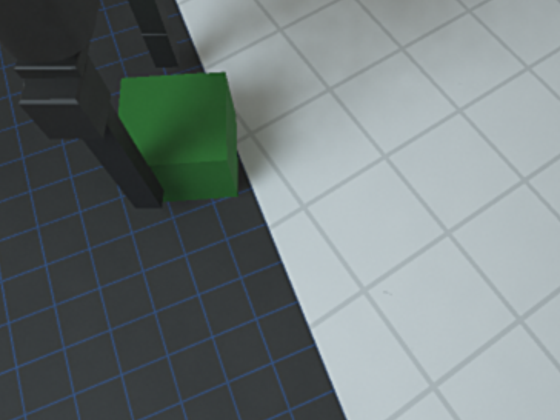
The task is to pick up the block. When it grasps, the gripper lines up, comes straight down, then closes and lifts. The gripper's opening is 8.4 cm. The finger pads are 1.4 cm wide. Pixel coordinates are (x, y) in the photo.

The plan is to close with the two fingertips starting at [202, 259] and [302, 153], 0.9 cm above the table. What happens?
The fingers miss it, and close on air.
